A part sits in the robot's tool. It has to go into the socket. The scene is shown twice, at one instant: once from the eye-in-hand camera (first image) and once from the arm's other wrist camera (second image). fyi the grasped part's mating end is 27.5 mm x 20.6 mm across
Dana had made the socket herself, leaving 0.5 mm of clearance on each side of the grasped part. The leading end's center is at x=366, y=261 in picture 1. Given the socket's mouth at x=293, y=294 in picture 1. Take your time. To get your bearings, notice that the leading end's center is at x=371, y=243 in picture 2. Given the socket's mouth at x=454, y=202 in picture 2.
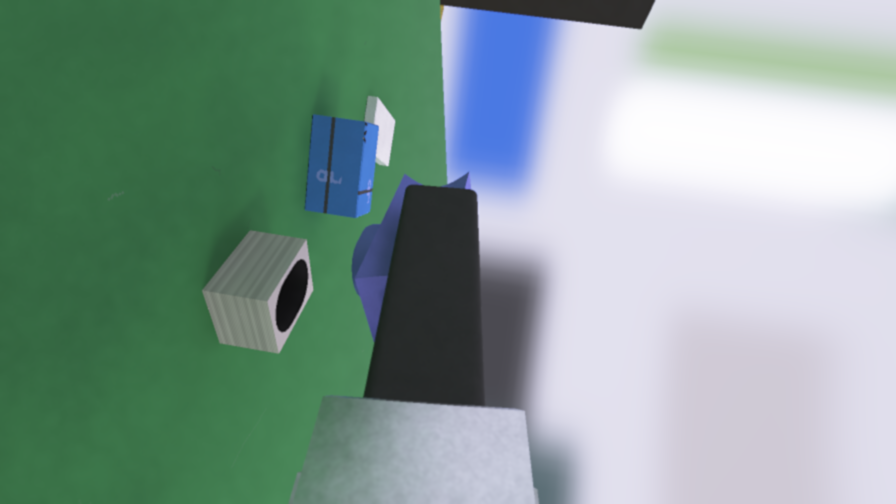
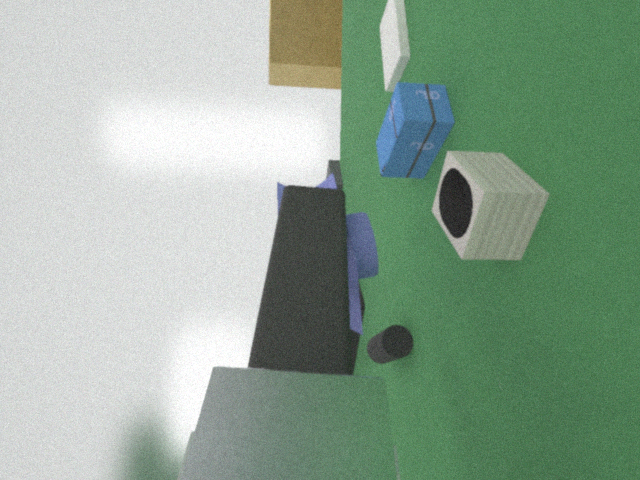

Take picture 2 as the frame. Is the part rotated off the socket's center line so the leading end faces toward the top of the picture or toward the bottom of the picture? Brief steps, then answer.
Leading end at x=371, y=243
10 mm back along its center line: x=345, y=247
If it were straight, that would be at x=345, y=242
The difference has a component of 4.6 px toward the bottom of the picture
At about 2.64 px/mm, that's 4.6 / 2.64 = 1.7 mm
Its rear end leans asin(1.7 / 10) = 10° that way, so its leading end points toward the top of the picture
So: Up
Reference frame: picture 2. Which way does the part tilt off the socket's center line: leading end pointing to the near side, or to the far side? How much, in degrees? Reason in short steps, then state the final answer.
If it were straight, the part would be seen about 76° from end-on
It's seen about 83° from end-on
Its rear end leans 83 - 76 = 7° to the far side, so its leading end points to the near side
So: Near side, 7°
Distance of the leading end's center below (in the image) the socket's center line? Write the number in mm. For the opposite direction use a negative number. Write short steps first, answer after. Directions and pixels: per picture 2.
Leading end at x=371, y=243, socket at x=454, y=202
Gap along the axis ≈ 26.8 mm
Pushed straight in, it lands at x=439, y=244
Its miss has a component of 41.8 px toward the bottom of the picture
Scale that way ≈ 2.69 px/mm
Offset = 41.8 / 2.69 = 15.5 mm
So: 15.5
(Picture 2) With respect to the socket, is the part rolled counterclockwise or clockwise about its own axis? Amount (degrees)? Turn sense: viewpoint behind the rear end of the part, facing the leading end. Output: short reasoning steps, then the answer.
Across its leading end, its midline runs from x=370, y=222 to x=372, y=263
Matched to the socket, that would run from x=369, y=221 to x=372, y=263
So it's rolled about 1° clockwise
So: Clockwise, 1°
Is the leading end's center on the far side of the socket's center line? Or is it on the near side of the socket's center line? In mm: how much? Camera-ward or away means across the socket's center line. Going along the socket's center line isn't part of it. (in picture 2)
Far side, 12.2 mm
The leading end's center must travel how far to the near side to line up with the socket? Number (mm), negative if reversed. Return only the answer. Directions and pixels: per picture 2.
12.2
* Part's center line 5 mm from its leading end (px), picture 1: x=380, y=261
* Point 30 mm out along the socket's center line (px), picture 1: x=374, y=308
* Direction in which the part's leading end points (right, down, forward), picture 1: [-0.98, 0.00, 0.20]
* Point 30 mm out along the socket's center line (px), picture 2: x=372, y=200
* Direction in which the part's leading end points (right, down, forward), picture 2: [0.99, -0.15, 0.01]
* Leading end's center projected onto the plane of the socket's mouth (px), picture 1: x=288, y=248
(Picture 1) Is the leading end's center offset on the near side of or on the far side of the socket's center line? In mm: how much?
Near side, 12.2 mm
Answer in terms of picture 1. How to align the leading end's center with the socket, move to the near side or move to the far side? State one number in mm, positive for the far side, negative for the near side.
12.2
